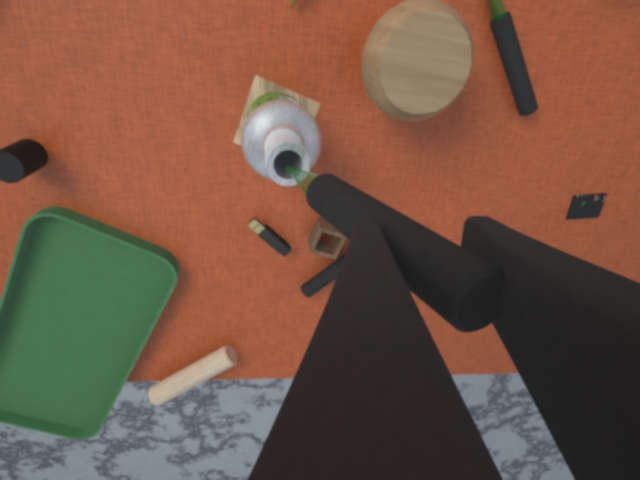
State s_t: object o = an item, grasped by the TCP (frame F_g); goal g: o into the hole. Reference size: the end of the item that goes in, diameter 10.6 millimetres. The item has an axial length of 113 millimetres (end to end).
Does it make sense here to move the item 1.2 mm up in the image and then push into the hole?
No. Tilt the item's rear end 14.8° left, pivoting on its tip. Then make that move, and guide it straight in.
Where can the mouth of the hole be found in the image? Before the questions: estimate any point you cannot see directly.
(288, 164)
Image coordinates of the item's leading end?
(288, 168)
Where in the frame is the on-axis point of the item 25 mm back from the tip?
(309, 182)
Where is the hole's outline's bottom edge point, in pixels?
(288, 179)
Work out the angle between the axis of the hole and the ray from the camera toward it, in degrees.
13.5
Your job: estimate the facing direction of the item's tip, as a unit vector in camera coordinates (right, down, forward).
[-0.39, -0.38, 0.84]
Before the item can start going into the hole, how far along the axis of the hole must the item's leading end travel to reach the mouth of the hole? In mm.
Hard to tell from nearly end-on: about 0 to 11 mm. A look from the side would settle it.
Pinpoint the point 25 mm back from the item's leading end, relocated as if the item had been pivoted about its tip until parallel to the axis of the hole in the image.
(292, 184)
